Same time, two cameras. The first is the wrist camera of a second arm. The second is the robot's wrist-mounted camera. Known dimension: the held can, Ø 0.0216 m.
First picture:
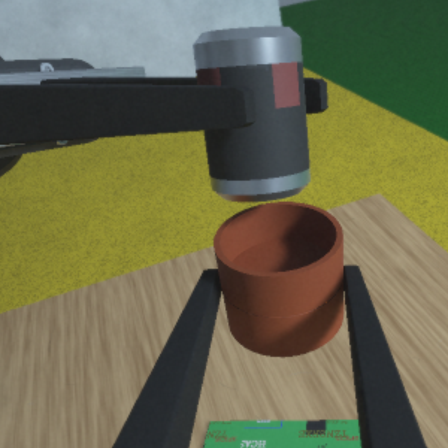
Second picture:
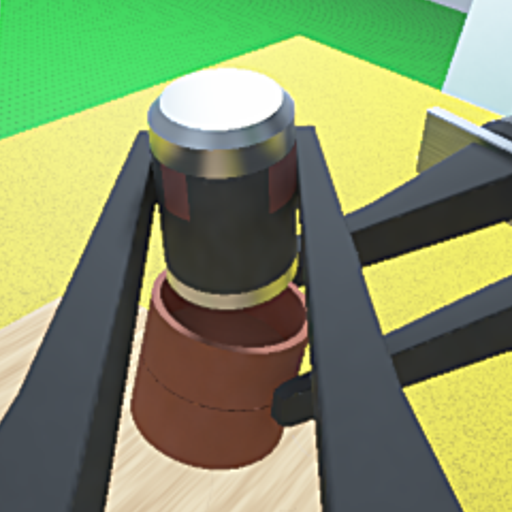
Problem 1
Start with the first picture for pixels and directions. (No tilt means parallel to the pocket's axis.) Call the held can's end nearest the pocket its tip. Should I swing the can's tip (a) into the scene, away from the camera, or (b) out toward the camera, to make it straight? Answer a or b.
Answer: a
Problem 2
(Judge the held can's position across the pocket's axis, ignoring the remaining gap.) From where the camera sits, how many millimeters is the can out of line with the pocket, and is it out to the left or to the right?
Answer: 2.5 mm, to the left
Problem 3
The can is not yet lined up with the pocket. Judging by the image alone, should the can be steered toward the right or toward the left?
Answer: Toward the right
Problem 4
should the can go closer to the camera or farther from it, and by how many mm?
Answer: closer to the camera, 4.6 mm
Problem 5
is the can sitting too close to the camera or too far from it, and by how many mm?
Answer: too far from the camera, 4.6 mm
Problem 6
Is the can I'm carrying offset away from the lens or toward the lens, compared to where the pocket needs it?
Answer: It's offset away from the lens.
